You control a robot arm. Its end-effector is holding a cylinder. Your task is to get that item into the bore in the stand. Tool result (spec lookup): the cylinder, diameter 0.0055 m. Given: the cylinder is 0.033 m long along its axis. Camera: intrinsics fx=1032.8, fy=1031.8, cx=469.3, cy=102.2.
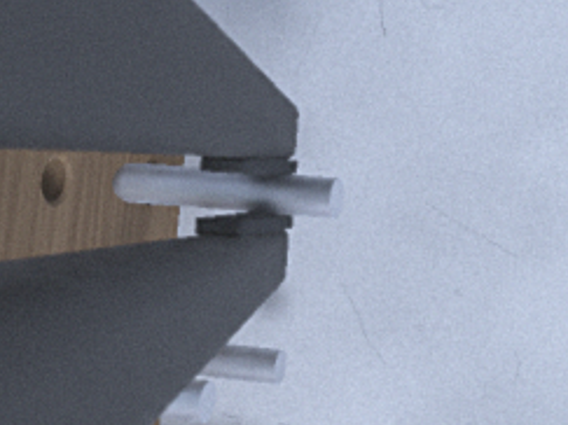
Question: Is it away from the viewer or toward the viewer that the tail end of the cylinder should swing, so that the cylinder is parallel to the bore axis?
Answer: away
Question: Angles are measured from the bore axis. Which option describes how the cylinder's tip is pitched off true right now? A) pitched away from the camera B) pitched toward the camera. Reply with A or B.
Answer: A
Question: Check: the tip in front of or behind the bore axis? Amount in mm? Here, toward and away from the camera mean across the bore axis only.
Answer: 1 mm behind
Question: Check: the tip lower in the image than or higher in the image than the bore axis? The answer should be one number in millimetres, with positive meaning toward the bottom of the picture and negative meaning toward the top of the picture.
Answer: -1
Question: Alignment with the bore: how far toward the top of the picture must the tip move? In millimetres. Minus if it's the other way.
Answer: -1
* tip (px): x=115, y=181
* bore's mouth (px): x=57, y=180
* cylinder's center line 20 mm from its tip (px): x=248, y=191
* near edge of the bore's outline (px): x=44, y=179
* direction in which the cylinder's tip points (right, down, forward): [-0.98, -0.06, 0.21]
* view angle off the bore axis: 58.5°
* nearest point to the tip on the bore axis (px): x=112, y=184
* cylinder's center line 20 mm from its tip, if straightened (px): x=251, y=191
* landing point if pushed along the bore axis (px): x=59, y=176
